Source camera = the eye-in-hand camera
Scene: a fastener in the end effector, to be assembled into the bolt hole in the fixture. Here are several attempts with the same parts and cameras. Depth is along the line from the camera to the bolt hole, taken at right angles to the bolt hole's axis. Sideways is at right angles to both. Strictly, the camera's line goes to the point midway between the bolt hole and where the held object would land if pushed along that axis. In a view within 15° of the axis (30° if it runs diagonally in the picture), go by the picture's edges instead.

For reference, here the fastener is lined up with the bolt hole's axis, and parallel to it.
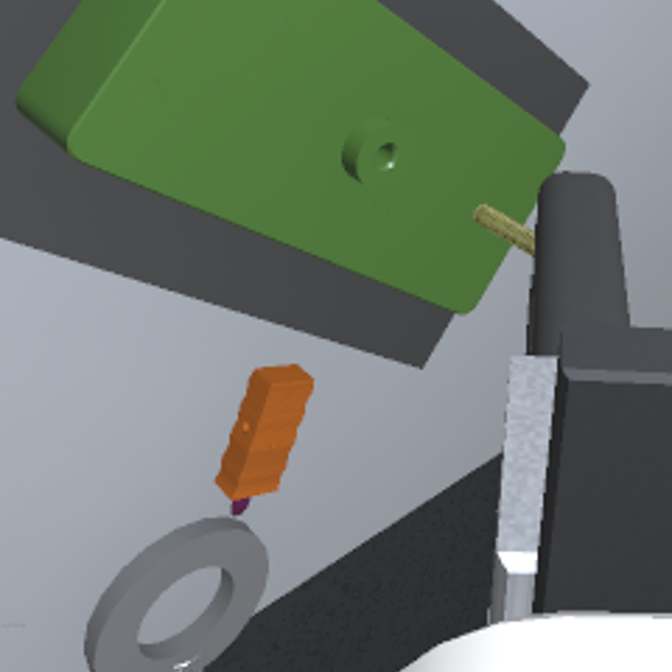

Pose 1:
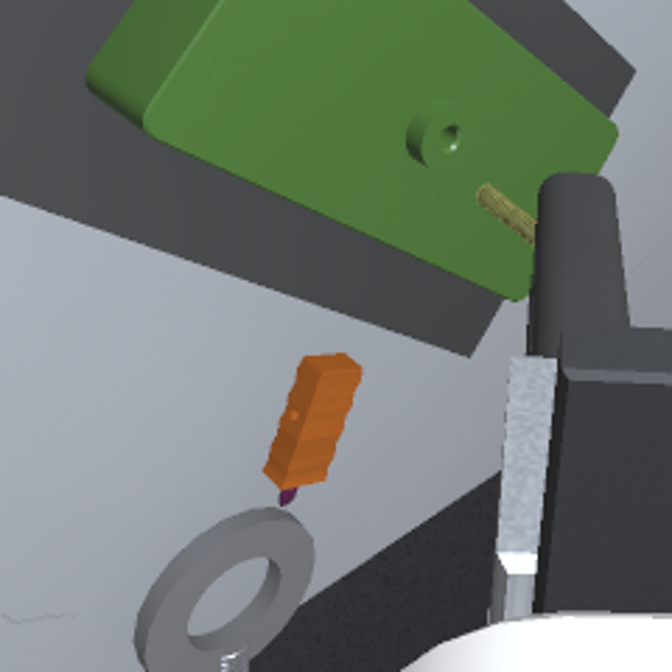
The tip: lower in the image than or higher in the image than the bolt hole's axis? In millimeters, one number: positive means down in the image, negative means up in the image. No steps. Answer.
5.7
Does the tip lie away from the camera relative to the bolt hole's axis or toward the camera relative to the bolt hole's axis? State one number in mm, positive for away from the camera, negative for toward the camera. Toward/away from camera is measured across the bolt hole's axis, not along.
-4.7
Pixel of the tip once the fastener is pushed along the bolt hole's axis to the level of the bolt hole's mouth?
x=419, y=156
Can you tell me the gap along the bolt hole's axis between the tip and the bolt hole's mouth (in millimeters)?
18.4 mm

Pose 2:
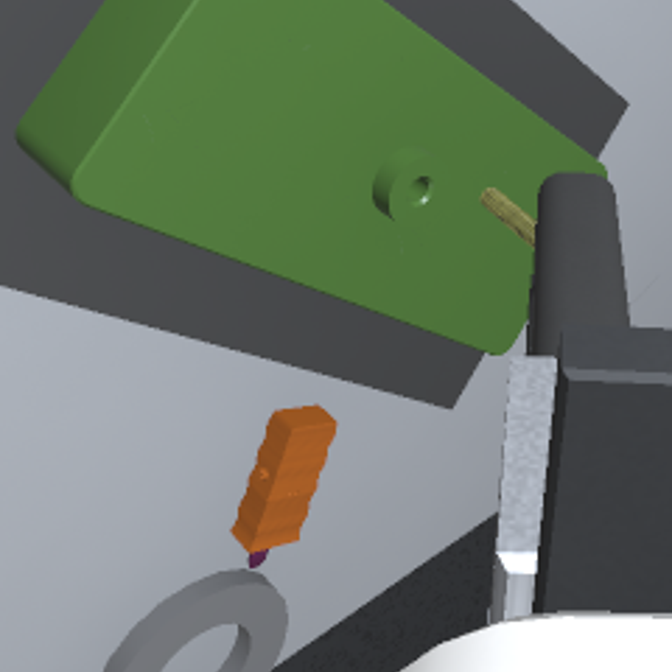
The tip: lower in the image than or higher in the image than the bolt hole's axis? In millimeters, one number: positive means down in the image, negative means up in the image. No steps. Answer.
-5.5
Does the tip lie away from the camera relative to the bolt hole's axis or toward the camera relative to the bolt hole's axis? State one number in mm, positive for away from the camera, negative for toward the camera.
6.0
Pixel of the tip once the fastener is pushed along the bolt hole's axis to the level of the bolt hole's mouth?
x=456, y=177
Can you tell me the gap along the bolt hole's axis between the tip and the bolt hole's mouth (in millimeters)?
9.2 mm

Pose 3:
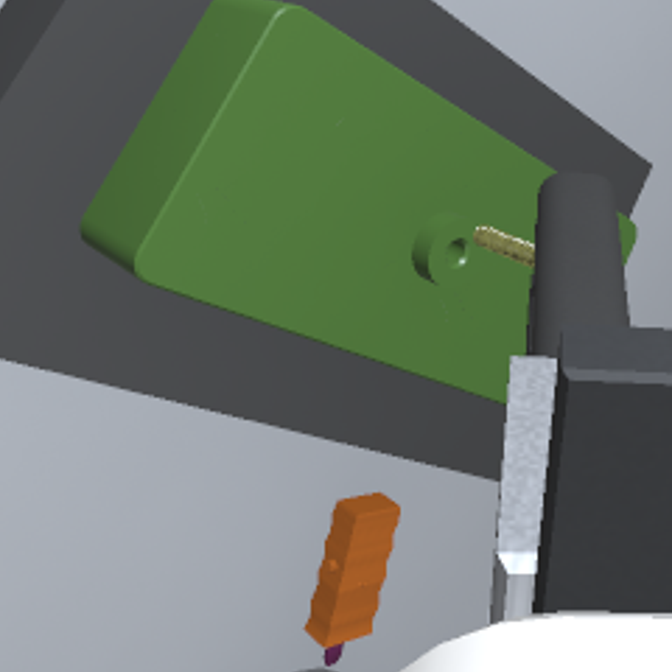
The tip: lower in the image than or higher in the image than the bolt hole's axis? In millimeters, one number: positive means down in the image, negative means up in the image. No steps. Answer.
-4.8
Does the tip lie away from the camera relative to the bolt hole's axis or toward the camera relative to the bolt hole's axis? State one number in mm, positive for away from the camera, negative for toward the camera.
-4.3
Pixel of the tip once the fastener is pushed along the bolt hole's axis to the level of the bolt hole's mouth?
x=452, y=223
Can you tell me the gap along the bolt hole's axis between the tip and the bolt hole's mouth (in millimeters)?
8.3 mm

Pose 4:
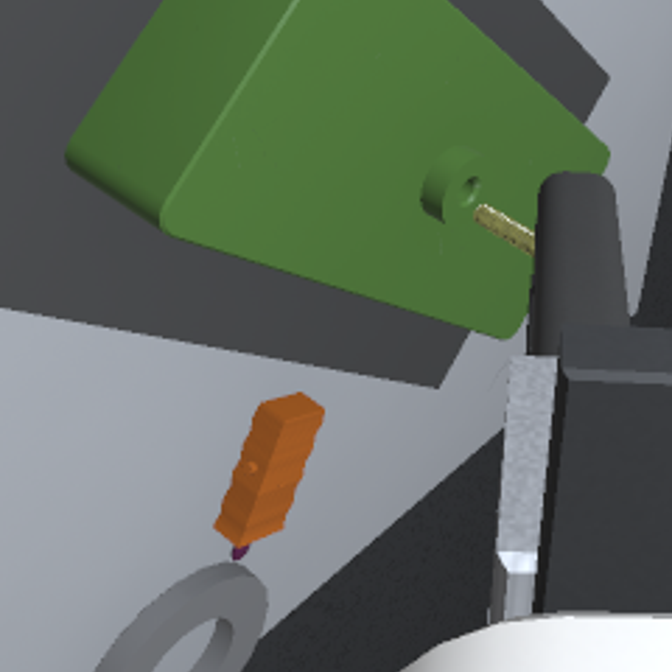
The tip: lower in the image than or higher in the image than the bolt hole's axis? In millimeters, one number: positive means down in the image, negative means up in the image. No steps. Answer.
2.3
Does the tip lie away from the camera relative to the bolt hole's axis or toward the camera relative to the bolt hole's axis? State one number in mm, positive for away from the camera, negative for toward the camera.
6.5
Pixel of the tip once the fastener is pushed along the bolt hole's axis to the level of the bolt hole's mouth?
x=479, y=212
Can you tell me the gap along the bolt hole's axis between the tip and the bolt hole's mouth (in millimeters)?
0.5 mm

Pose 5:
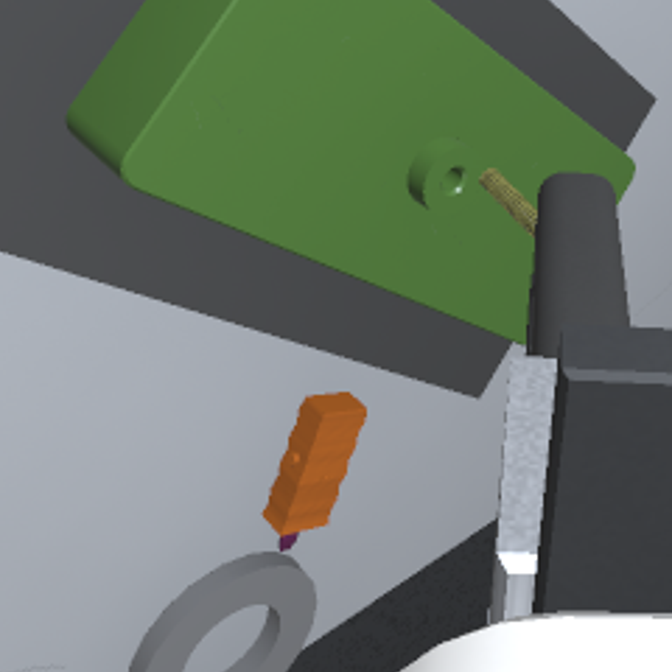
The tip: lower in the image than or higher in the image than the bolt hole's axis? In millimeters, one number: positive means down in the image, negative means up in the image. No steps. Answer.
-3.8
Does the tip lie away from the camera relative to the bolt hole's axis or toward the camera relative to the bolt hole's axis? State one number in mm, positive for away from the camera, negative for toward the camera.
-2.2
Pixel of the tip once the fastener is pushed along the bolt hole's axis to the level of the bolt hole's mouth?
x=458, y=158
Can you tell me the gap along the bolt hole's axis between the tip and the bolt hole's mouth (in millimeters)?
8.4 mm
